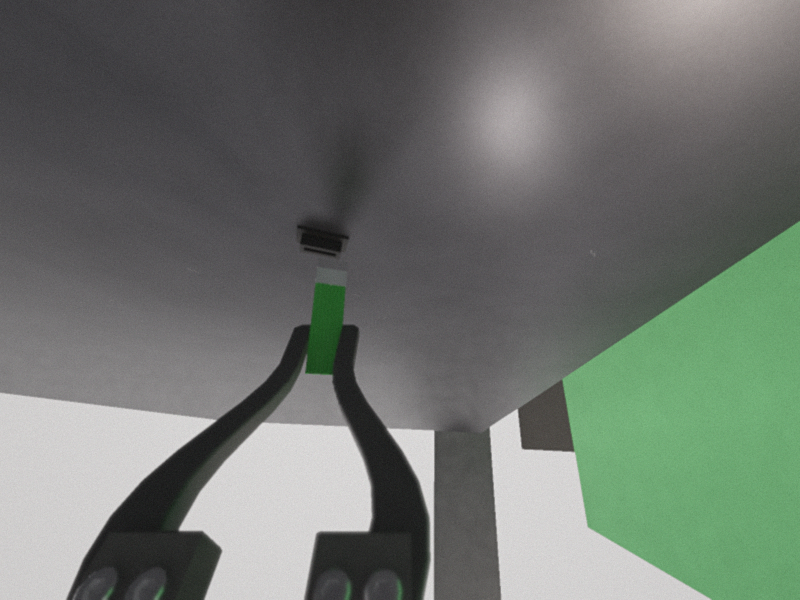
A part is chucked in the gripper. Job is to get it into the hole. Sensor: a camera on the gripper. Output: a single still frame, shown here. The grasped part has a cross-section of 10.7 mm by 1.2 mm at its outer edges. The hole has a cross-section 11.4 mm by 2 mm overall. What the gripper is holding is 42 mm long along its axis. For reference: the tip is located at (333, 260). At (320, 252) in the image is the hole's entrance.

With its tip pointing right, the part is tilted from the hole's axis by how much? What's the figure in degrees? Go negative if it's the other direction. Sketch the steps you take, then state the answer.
Tip at (333, 260)
30 mm back along its center line: (325, 338)
If it were straight, that would be at (320, 337)
The difference has a component of 5.6 px right
At about 3.09 px/mm, that's 5.6 / 3.09 = 1.8 mm
Its back end leans asin(1.8 / 30) = 3° that way, so its tip points left
Answer: -3

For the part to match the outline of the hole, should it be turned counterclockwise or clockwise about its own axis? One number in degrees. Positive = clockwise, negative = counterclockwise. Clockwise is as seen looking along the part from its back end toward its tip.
-1

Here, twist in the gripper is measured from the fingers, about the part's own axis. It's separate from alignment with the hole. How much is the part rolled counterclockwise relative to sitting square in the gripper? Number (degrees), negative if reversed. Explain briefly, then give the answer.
Across its tip, its midline runs from (318, 258) to (347, 262)
Square in the fingers, that would run from (318, 260) to (347, 260)
So it's rolled about 19° clockwise
Answer: -19

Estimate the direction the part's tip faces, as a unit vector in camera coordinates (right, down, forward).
[0.00, -0.92, 0.39]

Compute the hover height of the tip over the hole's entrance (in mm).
2.4 mm

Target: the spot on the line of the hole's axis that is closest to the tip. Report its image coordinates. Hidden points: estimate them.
(319, 257)

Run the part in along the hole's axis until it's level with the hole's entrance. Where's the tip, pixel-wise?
(333, 254)
